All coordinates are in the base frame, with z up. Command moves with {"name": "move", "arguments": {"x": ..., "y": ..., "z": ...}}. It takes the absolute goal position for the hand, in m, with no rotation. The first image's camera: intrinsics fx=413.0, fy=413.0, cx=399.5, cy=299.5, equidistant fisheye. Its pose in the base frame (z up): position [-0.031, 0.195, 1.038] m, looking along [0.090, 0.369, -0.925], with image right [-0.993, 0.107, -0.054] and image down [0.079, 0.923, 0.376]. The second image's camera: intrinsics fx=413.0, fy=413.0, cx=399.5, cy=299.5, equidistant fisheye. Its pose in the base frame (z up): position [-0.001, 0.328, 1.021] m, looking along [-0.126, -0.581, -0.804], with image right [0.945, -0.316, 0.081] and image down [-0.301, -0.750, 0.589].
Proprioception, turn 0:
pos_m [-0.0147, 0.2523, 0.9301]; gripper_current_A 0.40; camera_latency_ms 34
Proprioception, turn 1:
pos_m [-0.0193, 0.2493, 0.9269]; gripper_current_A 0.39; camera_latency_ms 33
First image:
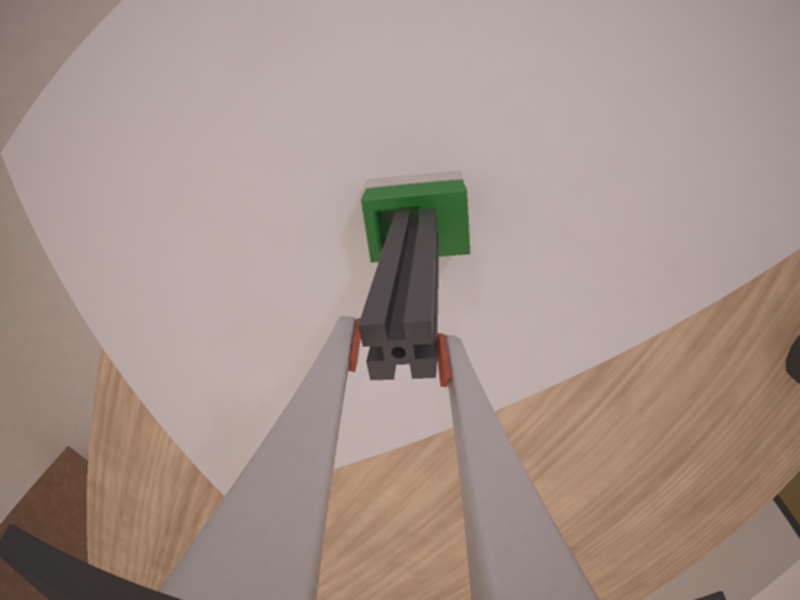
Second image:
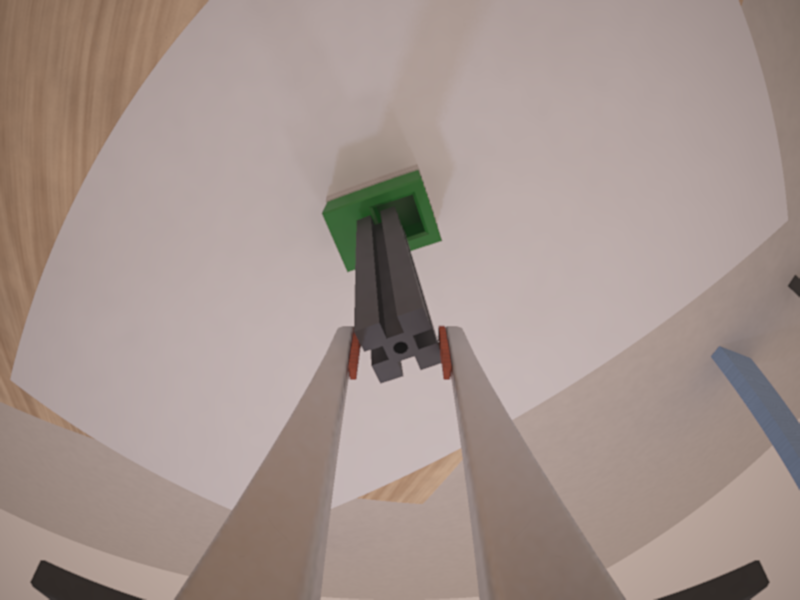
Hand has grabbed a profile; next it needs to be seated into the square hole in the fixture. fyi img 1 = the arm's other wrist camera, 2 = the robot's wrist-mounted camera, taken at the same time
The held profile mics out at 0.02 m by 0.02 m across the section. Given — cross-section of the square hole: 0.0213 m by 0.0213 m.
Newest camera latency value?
33 ms
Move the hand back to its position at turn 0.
{"name": "move", "arguments": {"x": -0.0147, "y": 0.2523, "z": 0.9301}}
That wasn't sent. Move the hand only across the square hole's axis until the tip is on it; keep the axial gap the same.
{"name": "move", "arguments": {"x": -0.0098, "y": 0.2505, "z": 0.9267}}
